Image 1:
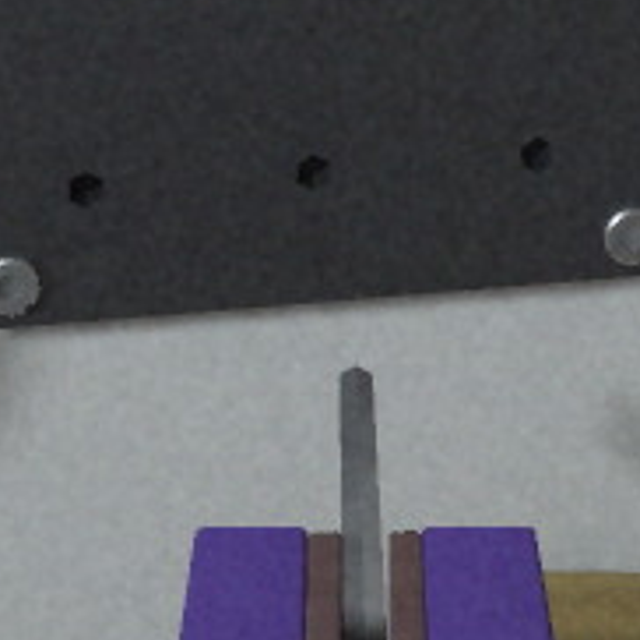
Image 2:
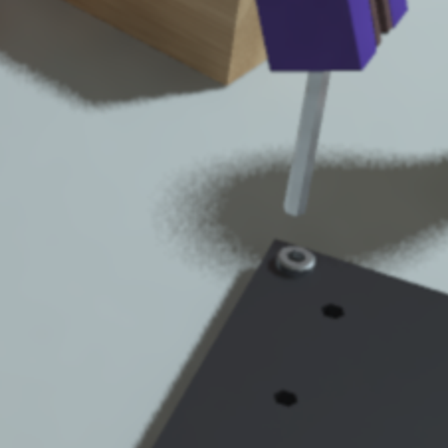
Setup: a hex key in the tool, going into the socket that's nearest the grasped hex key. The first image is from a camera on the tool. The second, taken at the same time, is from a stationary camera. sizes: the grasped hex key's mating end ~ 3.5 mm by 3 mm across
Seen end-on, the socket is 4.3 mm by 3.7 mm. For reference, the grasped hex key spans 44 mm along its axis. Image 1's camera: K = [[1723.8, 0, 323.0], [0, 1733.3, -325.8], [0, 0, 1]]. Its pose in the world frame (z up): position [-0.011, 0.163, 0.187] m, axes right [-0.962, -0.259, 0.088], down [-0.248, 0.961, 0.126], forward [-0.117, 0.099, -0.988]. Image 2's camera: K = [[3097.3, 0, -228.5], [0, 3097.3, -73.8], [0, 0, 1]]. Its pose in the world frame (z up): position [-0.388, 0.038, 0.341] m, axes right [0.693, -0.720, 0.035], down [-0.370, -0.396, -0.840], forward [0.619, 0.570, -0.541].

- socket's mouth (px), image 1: (314, 172)
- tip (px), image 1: (355, 382)
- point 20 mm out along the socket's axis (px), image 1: (330, 255)
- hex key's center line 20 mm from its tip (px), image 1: (360, 521)
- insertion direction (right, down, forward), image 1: [-0.09, -0.13, 0.99]
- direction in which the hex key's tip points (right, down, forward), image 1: [0.00, -0.13, 0.99]
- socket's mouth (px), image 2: (285, 398)
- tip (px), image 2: (294, 211)
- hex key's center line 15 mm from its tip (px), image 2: (309, 130)
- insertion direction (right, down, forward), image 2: [-0.03, 0.84, 0.54]
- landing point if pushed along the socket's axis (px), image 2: (265, 393)
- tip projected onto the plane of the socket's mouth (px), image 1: (319, 201)

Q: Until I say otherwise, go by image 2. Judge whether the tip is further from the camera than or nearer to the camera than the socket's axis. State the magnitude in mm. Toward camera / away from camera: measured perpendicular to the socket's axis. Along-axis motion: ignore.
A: further, 0.3 mm

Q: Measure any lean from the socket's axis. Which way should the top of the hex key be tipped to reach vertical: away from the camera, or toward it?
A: toward

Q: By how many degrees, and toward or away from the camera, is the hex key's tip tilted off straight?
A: 5 degrees, toward the camera.
